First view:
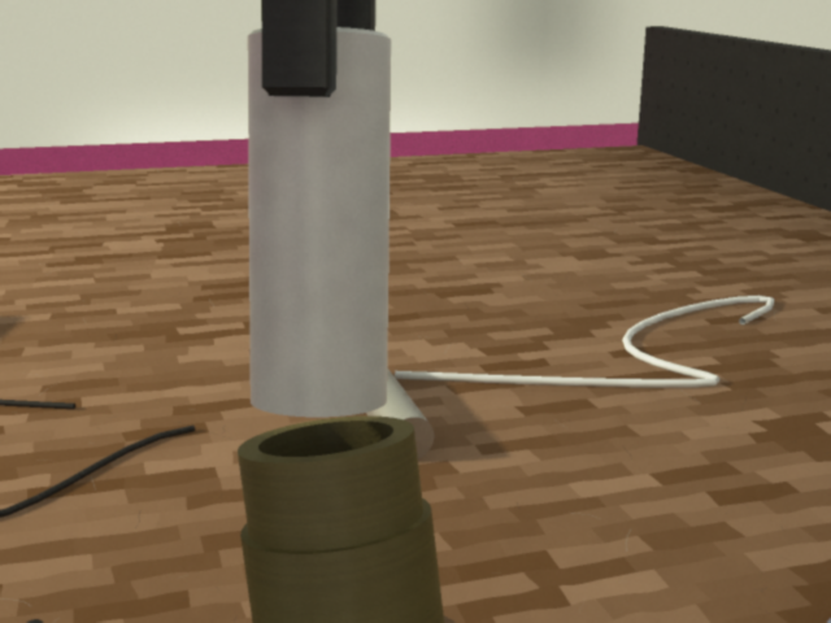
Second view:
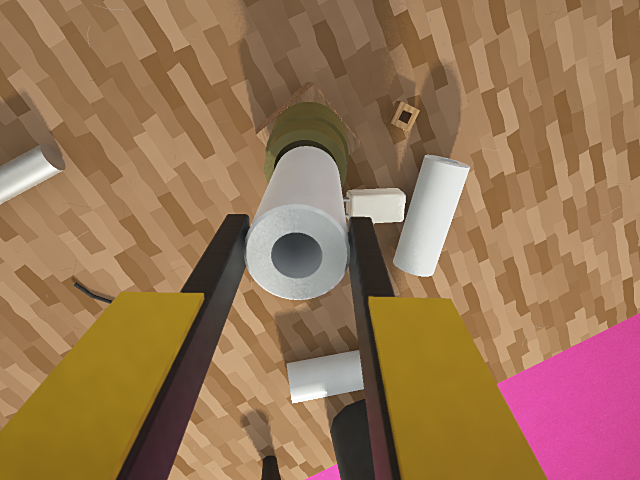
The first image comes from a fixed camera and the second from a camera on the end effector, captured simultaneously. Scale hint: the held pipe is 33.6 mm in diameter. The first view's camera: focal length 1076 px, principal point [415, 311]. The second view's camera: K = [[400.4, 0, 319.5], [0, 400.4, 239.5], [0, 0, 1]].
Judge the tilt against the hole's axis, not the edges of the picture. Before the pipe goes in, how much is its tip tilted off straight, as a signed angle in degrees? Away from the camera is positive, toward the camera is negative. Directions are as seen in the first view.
+2°
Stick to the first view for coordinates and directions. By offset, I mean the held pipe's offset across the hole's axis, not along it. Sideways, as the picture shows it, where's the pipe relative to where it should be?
Too far left
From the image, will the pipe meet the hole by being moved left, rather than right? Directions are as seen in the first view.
No
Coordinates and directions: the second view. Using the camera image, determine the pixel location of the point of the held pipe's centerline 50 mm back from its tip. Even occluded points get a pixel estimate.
[302, 213]
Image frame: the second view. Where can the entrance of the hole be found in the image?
[305, 171]
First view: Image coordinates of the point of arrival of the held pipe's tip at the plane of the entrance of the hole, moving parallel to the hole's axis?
[323, 439]
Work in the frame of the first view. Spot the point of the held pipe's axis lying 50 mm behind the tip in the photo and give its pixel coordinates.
[319, 197]
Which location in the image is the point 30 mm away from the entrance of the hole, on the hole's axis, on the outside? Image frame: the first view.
[311, 319]
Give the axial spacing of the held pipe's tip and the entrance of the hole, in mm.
10 mm
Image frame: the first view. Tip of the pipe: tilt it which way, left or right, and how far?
7° to the right
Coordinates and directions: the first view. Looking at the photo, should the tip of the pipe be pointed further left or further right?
It should be pointed further right.
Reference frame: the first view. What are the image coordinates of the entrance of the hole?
[326, 437]
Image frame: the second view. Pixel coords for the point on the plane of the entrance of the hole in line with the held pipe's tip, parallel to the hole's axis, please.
[307, 171]
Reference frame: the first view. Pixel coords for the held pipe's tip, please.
[319, 400]
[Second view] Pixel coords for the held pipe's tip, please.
[306, 179]
